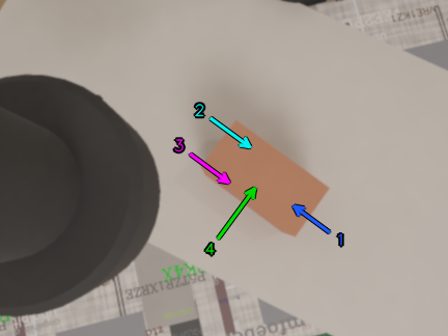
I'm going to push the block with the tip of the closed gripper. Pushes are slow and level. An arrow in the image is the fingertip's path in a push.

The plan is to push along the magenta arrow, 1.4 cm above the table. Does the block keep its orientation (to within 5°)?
No
